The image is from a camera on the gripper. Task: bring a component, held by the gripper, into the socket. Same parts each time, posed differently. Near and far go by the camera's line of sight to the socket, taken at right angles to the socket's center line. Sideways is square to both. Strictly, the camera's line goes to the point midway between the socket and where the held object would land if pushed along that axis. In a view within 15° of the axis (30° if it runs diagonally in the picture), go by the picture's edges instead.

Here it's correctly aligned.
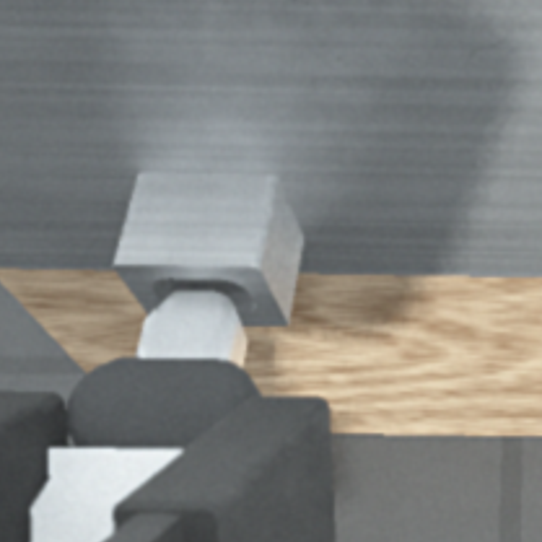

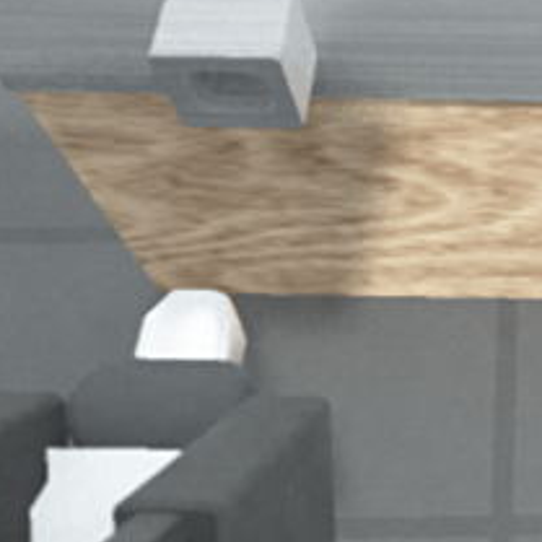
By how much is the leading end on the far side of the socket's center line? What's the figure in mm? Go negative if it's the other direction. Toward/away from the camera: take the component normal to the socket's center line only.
-1.1

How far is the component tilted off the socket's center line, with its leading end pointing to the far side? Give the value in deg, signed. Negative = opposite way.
0

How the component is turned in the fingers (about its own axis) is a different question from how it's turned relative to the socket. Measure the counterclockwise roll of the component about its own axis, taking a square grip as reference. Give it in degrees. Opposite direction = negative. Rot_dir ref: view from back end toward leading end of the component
0
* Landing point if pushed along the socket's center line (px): [248, 93]

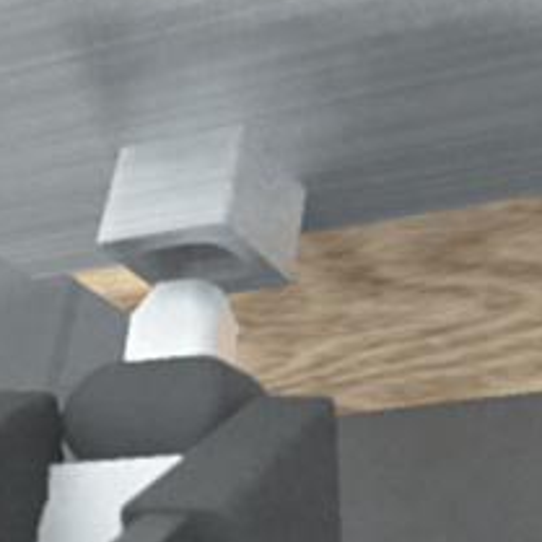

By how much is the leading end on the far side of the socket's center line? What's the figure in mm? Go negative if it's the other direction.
2.1

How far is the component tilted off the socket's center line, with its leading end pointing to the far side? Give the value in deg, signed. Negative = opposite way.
-6

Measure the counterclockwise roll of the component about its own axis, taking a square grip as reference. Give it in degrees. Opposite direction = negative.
15
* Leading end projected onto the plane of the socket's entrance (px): [192, 274]

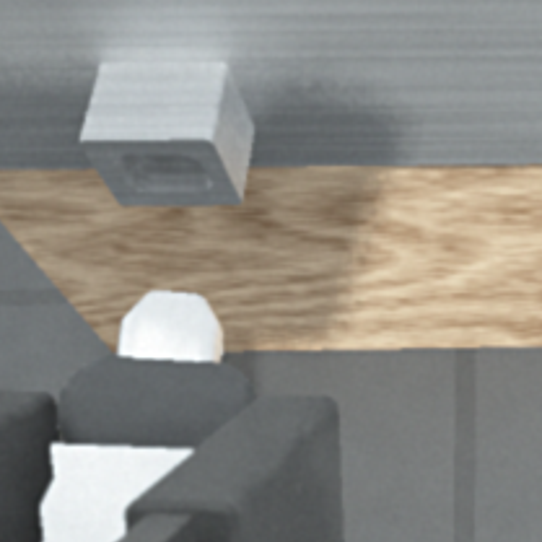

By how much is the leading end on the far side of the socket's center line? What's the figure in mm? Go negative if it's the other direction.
-5.3

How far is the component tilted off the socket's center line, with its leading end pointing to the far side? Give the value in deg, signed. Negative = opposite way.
2

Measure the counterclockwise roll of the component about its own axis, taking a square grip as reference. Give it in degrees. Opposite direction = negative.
-18
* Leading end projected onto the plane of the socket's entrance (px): [205, 155]

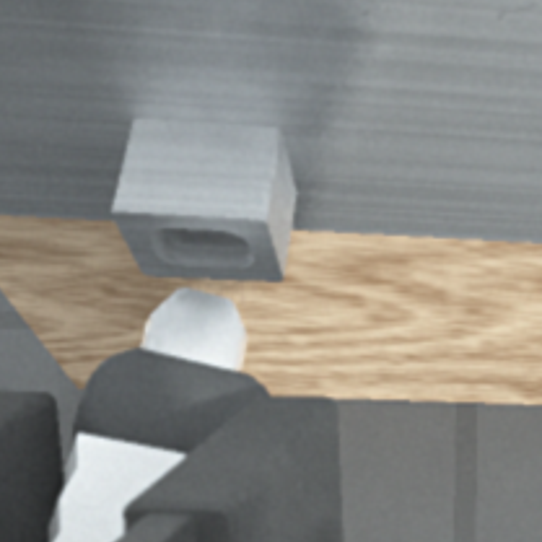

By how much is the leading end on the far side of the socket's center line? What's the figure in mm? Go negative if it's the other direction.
3.6

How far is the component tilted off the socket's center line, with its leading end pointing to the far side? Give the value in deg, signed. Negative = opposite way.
0

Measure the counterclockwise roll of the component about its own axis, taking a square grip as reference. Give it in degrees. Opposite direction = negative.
-30
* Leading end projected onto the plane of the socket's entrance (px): [210, 268]

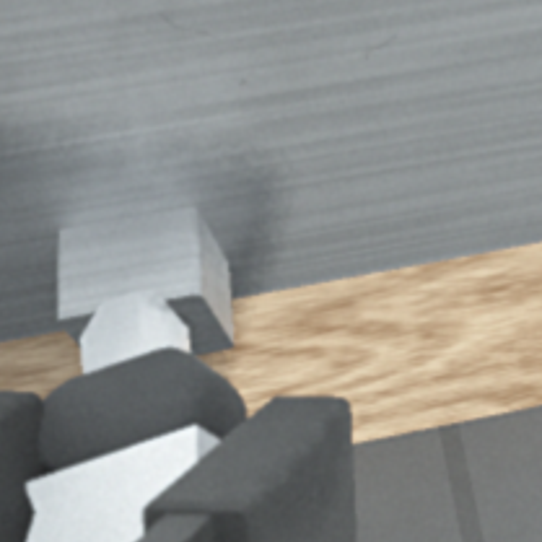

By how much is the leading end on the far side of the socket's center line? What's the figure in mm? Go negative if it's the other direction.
-6.1

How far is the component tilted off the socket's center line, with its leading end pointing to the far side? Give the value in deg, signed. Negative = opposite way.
0

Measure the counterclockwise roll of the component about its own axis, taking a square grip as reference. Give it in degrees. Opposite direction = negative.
11
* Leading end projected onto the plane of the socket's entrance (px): [132, 304]

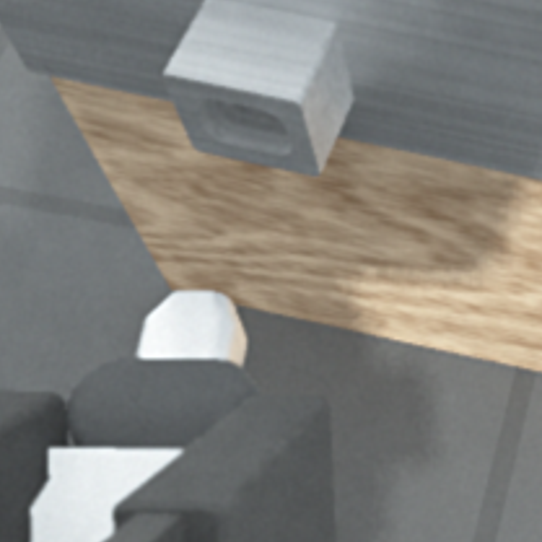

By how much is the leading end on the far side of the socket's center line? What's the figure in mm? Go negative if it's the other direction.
6.3

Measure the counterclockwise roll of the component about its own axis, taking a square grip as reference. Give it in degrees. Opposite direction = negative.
0
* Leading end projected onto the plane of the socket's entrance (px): [265, 173]

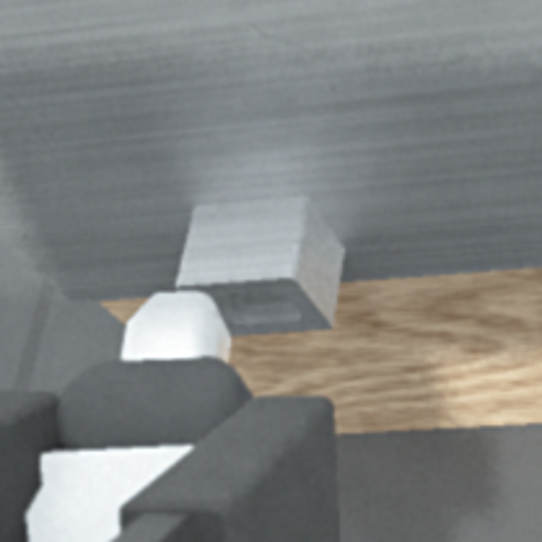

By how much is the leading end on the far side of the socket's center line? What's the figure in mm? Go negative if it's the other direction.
-11.8

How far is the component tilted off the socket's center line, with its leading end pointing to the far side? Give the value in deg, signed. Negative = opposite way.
2

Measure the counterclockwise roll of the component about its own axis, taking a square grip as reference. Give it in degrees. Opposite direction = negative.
0
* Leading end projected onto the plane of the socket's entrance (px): [198, 242]
